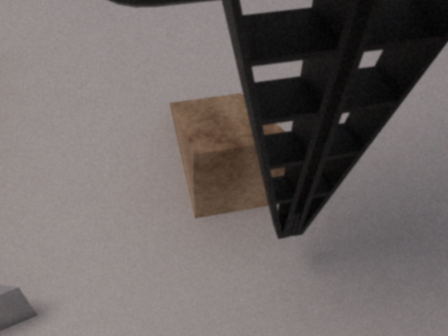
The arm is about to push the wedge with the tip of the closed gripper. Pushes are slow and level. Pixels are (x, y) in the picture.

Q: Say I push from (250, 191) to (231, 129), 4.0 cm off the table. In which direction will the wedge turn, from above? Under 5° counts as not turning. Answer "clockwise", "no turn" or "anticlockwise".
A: no turn
